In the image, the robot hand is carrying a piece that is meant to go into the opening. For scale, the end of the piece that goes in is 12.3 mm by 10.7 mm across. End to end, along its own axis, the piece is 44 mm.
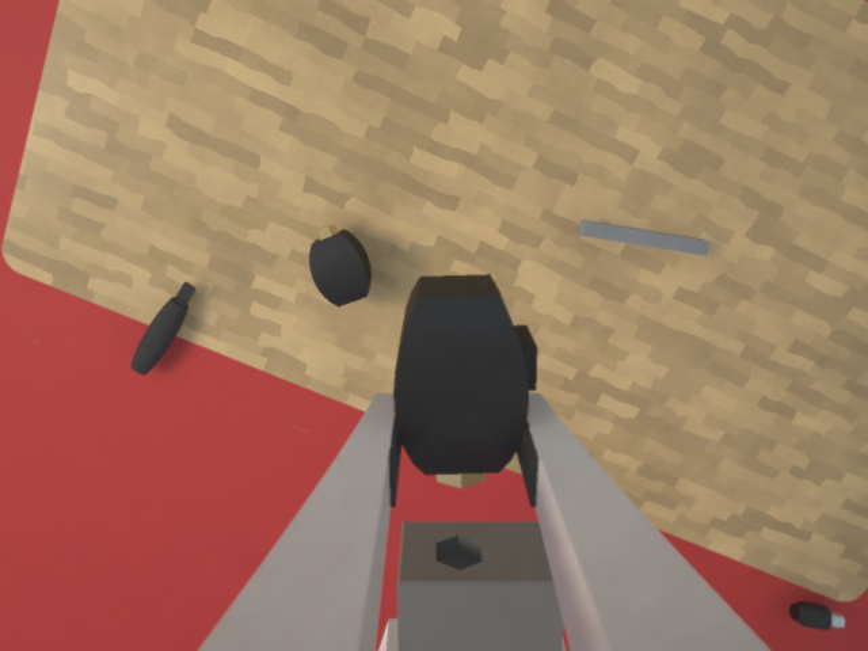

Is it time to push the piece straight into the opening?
Yes. It's lined up and straight, so guide it straight in.
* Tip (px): (460, 474)
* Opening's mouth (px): (459, 551)
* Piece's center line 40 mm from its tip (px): (456, 303)
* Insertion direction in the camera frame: [0.00, 0.95, 0.31]
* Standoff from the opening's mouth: 0.0210 m
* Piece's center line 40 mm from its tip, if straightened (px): (463, 303)
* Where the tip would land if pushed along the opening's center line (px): (459, 551)
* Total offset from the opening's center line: 0.0000 m
